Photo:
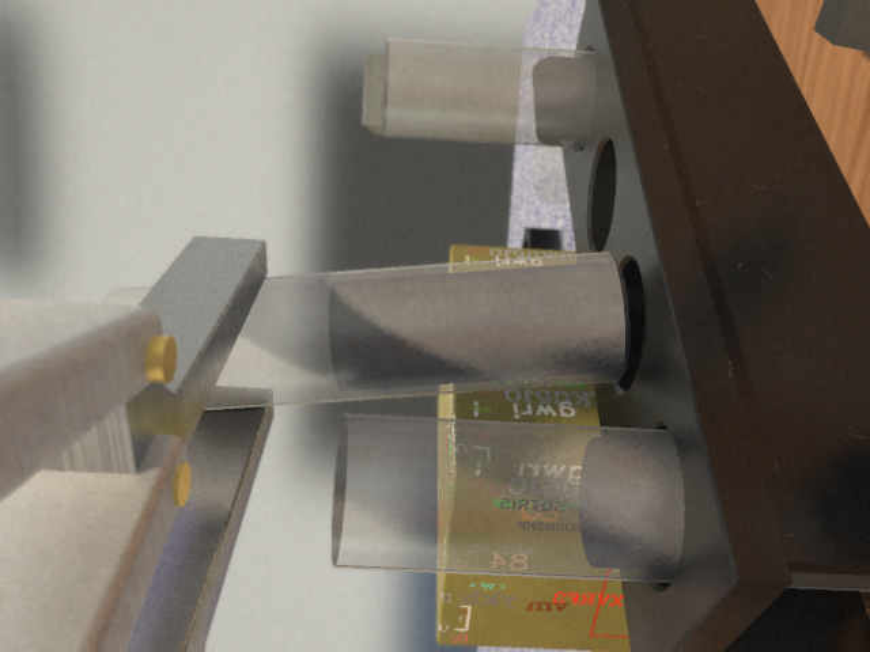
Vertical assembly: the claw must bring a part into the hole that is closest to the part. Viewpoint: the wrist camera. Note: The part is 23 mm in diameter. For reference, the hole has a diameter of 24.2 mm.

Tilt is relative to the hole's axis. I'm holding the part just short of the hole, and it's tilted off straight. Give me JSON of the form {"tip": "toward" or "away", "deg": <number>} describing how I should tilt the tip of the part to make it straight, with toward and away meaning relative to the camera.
{"tip": "away", "deg": 4}
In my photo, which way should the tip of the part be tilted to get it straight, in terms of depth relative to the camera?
Away from the camera
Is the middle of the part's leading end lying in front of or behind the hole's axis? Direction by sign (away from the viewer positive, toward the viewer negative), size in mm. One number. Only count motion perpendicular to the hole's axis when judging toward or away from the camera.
-6.9
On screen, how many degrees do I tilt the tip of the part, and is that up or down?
7°, down
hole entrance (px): [623, 325]
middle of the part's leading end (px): [616, 316]
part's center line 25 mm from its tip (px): [474, 326]
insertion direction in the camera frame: [1.00, 0.05, 0.03]
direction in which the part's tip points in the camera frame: [1.00, -0.07, -0.04]
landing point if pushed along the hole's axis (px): [634, 317]
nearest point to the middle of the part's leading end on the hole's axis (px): [606, 324]
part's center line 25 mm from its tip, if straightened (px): [475, 308]
